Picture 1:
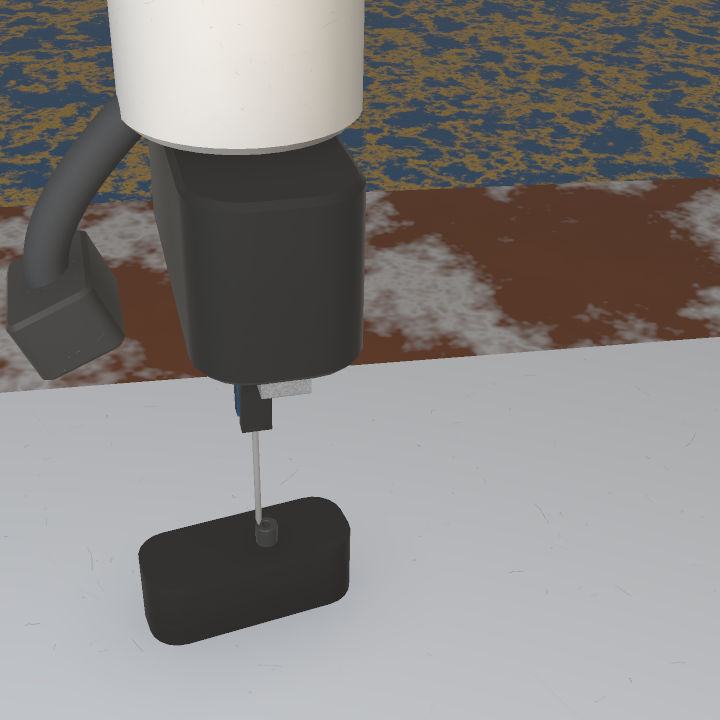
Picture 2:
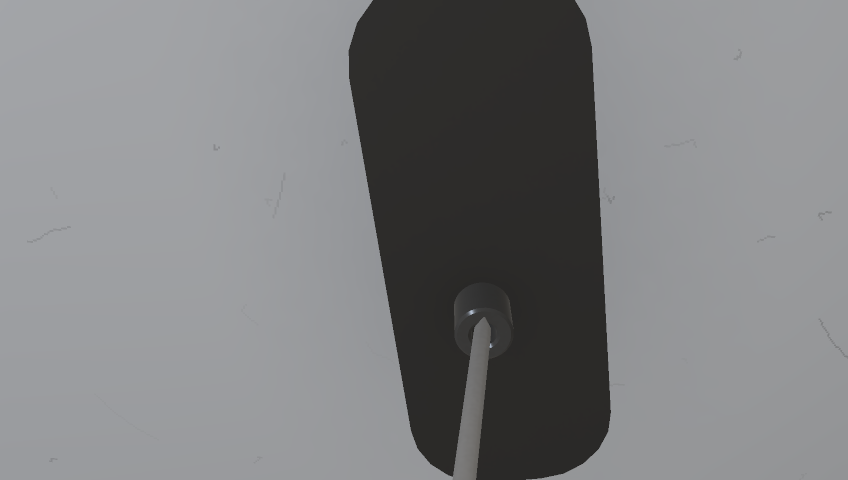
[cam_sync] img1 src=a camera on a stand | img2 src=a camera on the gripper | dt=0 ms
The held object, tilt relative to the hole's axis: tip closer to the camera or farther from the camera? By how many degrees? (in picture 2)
1 degree farther

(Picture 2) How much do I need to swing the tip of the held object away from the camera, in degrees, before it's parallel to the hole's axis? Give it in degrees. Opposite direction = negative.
-1

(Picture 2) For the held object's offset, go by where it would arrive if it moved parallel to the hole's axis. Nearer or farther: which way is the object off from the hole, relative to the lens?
Nearer

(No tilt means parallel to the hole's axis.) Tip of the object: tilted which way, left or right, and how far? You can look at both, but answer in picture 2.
5° to the right
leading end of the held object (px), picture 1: (258, 524)
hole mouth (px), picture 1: (266, 523)
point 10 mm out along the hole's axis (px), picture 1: (265, 504)
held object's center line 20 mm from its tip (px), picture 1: (257, 488)
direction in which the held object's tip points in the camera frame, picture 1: [-0.03, 0.78, 0.63]
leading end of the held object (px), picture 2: (484, 318)
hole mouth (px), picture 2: (484, 335)
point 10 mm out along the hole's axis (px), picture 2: (486, 373)
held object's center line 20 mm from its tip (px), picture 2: (474, 397)
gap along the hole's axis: 0.2 mm
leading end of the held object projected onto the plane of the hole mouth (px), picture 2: (484, 317)
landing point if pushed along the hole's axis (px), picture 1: (258, 525)
